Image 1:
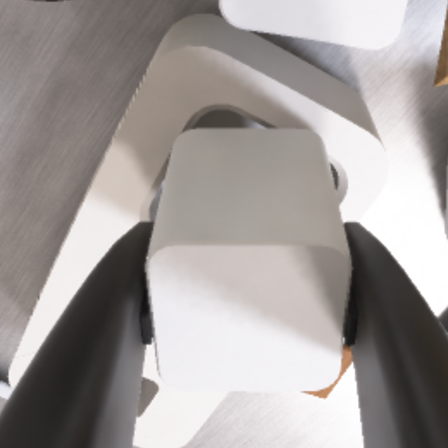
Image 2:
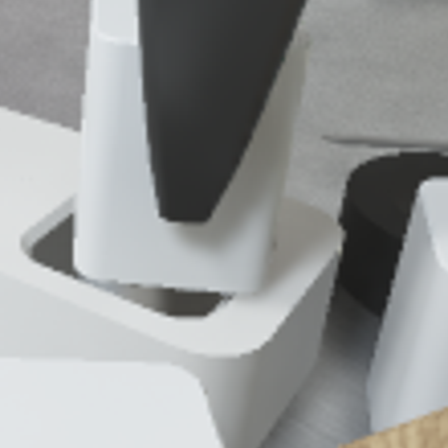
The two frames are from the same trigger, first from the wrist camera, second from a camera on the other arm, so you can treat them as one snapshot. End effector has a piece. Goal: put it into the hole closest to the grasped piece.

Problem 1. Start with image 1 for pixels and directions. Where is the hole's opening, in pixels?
(242, 202)
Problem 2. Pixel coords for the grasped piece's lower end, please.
(249, 195)
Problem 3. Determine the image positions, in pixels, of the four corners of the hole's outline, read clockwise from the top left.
(208, 101), (351, 176), (270, 288), (138, 228)
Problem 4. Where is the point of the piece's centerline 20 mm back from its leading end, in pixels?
(249, 243)
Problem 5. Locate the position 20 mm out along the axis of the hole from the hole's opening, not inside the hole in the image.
(241, 249)
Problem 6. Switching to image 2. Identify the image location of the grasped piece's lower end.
(163, 238)
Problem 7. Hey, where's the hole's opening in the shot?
(148, 240)
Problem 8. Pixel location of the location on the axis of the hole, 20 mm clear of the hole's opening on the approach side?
(159, 147)
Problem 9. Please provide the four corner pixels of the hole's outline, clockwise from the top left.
(16, 248), (109, 175), (277, 232), (197, 321)
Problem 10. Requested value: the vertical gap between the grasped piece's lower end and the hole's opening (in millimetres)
2
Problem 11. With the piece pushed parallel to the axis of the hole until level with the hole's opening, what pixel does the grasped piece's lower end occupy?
(163, 245)
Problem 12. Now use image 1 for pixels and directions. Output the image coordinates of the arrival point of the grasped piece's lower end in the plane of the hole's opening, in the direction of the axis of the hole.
(249, 192)
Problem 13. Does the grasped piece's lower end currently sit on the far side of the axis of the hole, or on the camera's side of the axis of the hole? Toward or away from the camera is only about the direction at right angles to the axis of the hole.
camera's side
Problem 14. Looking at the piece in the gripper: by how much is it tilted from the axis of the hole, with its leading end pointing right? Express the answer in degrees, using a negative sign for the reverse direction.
0
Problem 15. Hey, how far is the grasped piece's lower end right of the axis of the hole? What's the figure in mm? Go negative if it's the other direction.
2
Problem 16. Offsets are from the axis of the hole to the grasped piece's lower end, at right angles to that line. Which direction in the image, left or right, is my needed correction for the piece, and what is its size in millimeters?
Left, 2 mm
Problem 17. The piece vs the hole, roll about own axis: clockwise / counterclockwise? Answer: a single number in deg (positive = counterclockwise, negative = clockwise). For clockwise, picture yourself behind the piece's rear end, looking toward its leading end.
29
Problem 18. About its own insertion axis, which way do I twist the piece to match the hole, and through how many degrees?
Clockwise, through 29 degrees.
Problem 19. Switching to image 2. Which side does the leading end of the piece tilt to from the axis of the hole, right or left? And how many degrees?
0 deg
